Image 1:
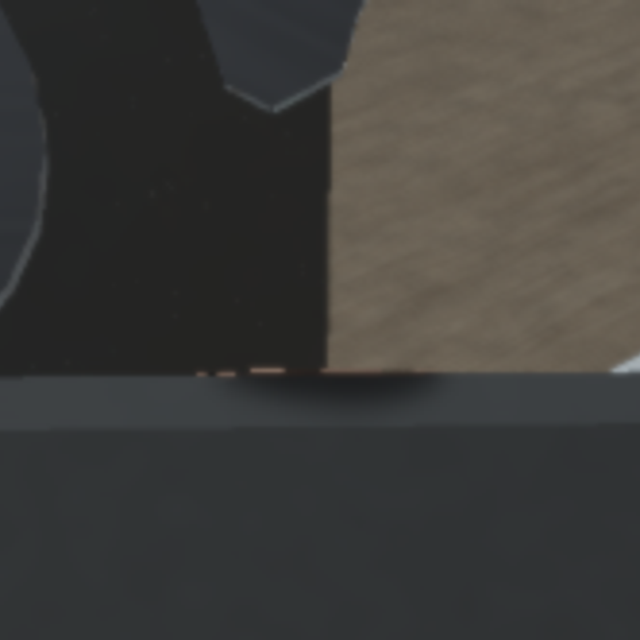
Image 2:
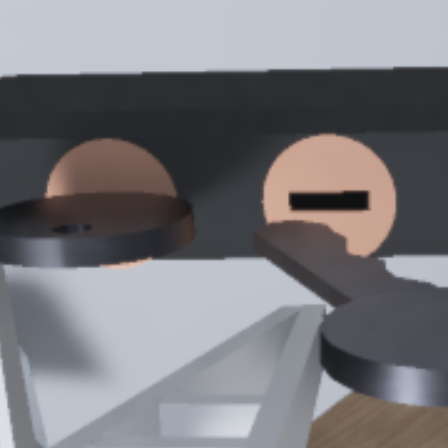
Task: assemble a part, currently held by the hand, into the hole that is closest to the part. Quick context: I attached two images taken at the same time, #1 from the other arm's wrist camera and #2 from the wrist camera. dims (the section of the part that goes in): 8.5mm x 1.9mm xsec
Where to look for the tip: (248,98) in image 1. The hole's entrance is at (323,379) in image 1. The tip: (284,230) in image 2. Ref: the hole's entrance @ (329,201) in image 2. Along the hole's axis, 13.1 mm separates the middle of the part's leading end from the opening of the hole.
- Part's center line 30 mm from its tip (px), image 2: (405,309)
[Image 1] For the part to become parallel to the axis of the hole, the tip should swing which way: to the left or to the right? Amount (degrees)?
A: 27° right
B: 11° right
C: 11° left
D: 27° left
A
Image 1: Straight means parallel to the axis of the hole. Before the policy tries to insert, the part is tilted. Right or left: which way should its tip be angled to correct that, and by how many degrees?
Right, 27 degrees
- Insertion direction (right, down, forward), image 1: [0.01, 0.99, 0.16]
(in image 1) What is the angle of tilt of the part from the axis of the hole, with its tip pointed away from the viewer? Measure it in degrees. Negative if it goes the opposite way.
1
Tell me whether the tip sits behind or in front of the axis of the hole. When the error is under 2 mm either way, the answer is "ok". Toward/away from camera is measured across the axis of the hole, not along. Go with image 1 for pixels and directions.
ok
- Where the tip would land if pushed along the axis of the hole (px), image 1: (254,380)
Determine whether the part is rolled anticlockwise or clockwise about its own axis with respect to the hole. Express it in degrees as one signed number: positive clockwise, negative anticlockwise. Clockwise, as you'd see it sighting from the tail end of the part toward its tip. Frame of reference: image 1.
2
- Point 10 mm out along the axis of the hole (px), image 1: (320,165)
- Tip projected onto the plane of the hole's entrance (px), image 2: (298,201)
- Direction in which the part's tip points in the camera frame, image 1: [-0.44, 0.88, 0.15]
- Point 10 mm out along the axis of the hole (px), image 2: (320,222)
